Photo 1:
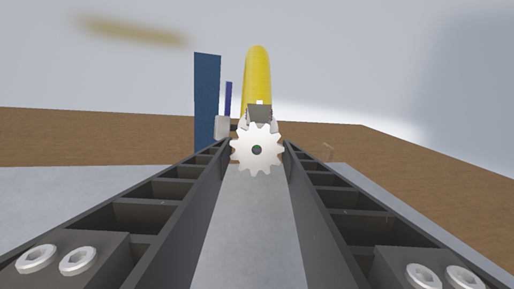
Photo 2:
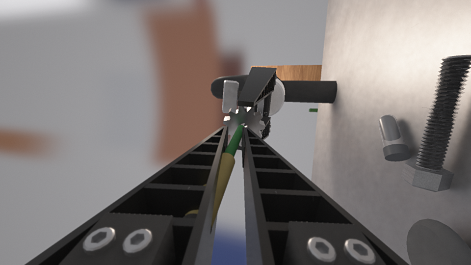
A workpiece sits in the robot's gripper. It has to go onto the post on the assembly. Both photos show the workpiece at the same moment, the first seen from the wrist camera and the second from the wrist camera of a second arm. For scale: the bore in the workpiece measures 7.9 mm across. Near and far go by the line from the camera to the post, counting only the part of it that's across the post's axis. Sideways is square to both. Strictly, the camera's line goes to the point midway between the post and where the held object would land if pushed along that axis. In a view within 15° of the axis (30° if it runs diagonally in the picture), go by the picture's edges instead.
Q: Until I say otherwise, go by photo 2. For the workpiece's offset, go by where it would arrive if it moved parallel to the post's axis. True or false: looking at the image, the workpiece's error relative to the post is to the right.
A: True
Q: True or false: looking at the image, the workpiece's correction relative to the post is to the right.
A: False
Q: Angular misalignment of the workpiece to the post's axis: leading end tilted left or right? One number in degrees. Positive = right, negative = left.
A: 7
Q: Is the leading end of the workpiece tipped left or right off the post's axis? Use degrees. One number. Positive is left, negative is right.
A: -7
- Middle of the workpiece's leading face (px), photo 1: (256, 147)
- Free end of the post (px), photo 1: (256, 143)
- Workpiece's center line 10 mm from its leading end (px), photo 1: (256, 149)
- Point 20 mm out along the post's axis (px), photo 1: (256, 150)
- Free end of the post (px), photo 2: (241, 128)
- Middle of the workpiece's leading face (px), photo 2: (243, 127)
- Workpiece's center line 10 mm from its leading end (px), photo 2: (243, 124)
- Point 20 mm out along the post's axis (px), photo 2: (243, 122)
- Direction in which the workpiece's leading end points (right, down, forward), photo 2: [-0.04, 0.35, -0.93]
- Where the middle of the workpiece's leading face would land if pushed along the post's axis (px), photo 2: (243, 128)
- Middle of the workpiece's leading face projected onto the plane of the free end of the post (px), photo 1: (256, 145)
